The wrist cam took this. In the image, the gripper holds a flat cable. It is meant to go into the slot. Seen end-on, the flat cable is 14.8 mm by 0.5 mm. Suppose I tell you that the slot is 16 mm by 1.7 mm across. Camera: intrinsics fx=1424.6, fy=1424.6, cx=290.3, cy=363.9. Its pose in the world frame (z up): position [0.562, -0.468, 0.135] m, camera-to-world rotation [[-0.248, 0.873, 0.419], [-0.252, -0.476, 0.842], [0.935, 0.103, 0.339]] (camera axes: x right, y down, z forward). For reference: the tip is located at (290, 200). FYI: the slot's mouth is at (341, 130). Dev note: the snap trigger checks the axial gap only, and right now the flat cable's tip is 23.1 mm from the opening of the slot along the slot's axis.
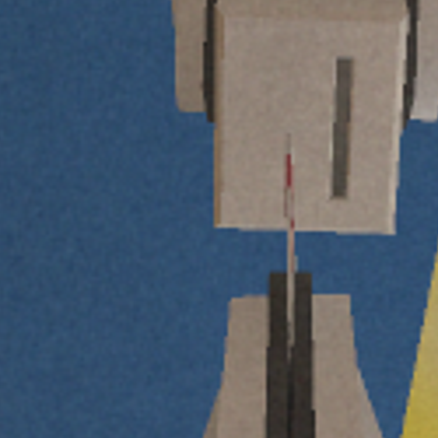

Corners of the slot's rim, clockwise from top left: (336, 58), (352, 58), (345, 199), (330, 198)
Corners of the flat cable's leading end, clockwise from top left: (285, 133), (291, 133), (295, 262), (290, 263)
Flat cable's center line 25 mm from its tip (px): (291, 359)
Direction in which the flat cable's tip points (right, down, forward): [0.00, -0.62, 0.79]
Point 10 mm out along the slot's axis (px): (343, 157)
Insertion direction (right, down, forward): [0.01, -0.43, 0.90]
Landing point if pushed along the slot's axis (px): (293, 132)
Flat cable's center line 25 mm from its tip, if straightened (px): (286, 300)
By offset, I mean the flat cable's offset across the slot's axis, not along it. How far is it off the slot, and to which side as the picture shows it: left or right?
5.3 mm to the left
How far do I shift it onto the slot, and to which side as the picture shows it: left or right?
5.3 mm to the right
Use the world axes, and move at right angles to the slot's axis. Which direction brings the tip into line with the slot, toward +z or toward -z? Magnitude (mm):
+z, 4.9 mm
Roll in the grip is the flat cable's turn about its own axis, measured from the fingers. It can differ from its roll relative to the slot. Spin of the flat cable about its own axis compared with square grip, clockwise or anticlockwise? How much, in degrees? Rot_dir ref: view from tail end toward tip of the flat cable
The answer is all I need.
0°
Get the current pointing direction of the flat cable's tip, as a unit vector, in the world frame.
[-0.21, 0.96, 0.20]
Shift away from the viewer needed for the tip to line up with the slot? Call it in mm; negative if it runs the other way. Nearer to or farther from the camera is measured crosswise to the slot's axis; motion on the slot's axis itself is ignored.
-0.2
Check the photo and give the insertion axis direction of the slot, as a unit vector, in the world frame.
[0.00, 0.96, 0.28]
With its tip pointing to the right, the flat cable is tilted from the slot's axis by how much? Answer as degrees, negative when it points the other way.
-1
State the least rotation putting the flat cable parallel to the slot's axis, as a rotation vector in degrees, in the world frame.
[4, 3, -12]
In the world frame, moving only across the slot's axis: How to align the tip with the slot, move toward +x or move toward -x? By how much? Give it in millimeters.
-x, 1.6 mm
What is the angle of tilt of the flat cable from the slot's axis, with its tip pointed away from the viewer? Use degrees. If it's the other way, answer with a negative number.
-13
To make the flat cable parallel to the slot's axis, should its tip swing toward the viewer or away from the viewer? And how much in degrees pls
Away, 13°
